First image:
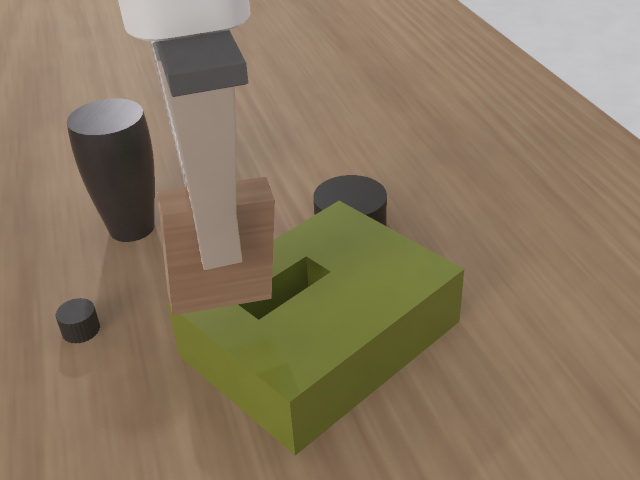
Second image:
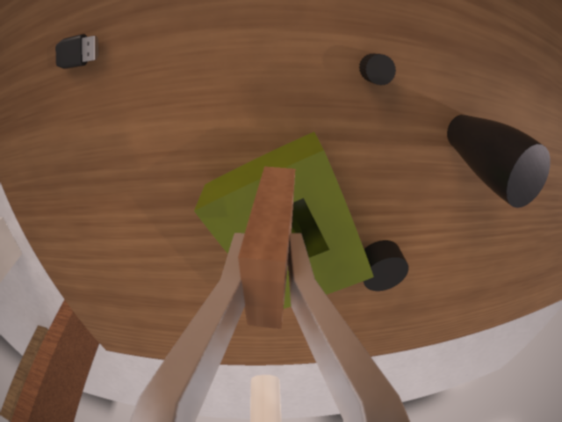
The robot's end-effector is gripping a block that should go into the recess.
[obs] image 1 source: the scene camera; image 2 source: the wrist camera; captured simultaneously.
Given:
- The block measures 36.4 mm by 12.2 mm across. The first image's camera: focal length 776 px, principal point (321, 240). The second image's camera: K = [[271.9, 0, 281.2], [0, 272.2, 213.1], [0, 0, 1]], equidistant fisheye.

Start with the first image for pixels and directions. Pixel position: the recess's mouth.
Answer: (283, 286)
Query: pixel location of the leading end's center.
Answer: (219, 294)
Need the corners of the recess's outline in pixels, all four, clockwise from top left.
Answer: (234, 301), (306, 256), (331, 271), (258, 319)
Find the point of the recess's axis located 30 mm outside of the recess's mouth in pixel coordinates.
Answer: (277, 227)
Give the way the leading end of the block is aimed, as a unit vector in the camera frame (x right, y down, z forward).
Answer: [-0.07, 0.72, 0.69]
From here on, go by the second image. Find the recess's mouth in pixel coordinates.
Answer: (305, 231)
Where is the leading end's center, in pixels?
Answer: (278, 204)
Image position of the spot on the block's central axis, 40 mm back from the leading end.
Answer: (266, 278)
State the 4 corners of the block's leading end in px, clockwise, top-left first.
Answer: (264, 166), (295, 168), (290, 237), (265, 234)
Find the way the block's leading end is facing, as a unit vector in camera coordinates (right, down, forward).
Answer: [0.09, -0.61, 0.78]
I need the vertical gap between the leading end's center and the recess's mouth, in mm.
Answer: 16.7 mm
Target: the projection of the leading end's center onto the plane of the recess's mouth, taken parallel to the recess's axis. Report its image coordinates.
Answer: (277, 186)
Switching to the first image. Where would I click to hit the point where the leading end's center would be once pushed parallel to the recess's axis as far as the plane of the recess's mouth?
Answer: (224, 327)
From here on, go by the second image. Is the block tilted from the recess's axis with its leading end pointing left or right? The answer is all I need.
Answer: Right
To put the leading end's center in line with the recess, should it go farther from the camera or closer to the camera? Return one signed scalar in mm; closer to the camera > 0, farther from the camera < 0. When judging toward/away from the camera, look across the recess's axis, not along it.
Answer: -29.2
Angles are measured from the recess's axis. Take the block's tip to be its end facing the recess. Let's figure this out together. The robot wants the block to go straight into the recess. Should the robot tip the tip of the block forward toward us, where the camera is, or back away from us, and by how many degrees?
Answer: Back away from us, 3 degrees.
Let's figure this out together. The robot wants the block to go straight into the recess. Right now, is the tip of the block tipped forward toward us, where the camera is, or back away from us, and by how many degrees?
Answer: Forward toward us, 3 degrees.
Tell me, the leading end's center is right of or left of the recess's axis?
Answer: Left
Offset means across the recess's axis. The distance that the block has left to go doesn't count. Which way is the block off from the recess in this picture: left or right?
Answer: left
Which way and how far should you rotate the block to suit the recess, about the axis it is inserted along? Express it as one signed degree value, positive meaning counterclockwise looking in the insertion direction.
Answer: +28°
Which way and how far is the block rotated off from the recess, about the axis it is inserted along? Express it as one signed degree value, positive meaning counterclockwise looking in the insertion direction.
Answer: -28°
